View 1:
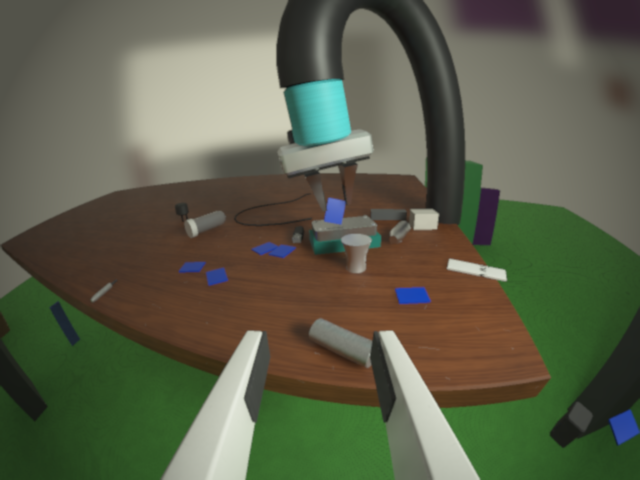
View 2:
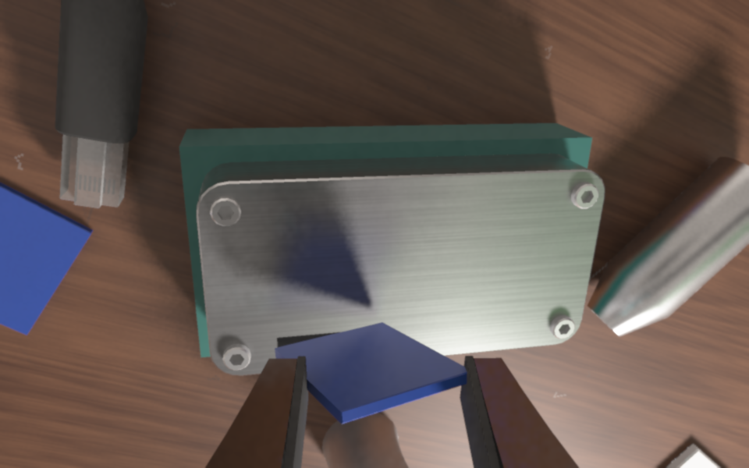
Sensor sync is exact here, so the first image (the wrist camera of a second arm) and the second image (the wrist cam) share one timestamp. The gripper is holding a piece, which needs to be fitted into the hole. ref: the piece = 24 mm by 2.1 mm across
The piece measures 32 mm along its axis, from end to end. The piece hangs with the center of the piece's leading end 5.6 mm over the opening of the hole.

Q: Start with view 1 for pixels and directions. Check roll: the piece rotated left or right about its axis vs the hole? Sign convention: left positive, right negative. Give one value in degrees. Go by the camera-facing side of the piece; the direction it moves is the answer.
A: -1
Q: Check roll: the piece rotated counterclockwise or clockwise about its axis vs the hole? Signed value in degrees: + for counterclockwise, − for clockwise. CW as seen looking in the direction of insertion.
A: +1
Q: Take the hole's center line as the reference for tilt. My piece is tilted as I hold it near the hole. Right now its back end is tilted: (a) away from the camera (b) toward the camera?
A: a
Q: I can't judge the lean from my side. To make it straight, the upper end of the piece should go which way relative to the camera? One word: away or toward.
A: toward
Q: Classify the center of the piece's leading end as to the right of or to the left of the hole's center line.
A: left
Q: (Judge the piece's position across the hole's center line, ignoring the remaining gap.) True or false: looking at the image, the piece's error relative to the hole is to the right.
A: False
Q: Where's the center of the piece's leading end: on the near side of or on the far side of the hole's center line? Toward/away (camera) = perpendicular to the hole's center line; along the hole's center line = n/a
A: far side
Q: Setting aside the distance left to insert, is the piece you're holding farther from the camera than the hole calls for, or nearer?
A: Farther
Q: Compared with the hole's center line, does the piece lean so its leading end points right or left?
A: left
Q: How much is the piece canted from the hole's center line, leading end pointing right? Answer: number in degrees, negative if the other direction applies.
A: -12
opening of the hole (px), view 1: [334, 227]
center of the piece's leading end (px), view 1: [332, 223]
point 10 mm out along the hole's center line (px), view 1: [334, 220]
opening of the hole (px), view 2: [335, 338]
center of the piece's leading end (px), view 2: [330, 339]
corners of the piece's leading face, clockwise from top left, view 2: [274, 347], [381, 321], [382, 331], [275, 358]
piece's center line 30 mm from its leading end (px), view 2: [404, 391]
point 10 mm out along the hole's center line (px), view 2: [342, 365]
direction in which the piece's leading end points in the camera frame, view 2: [-0.46, -0.12, 0.88]
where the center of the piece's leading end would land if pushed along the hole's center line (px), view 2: [327, 325]
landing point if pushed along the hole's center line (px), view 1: [332, 227]
